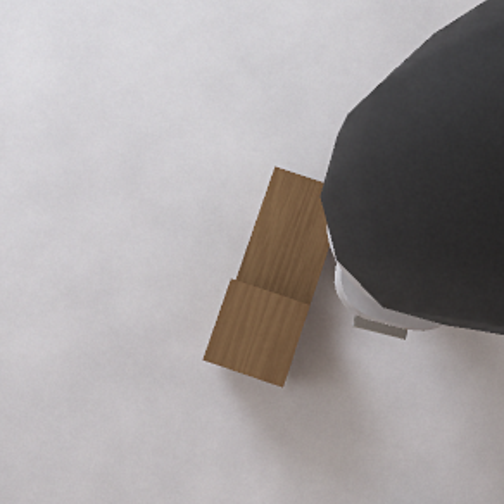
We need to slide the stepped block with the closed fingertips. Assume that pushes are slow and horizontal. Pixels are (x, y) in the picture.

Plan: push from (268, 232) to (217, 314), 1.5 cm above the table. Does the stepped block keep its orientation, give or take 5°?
No

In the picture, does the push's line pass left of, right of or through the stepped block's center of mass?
Left of it

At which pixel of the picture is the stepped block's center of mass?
(271, 296)

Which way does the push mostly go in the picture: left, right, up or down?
down
